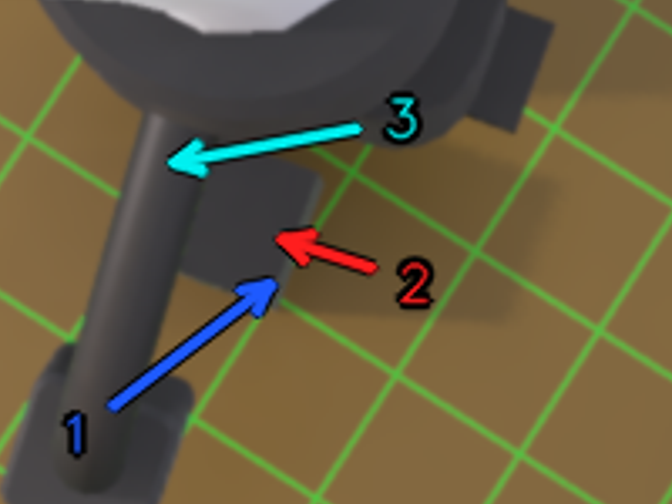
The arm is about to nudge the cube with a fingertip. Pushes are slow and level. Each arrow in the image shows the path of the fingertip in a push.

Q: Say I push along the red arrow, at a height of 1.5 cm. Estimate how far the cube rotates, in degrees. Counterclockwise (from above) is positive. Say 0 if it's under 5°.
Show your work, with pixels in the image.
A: The push goes from [371, 267] to [283, 239].
In the image, it goes mostly left.
The center of mass is at [232, 219].
The push's line passes through the center of mass.
Pushing left, through the center of mass, slides it with almost no turn.
Answer: 0
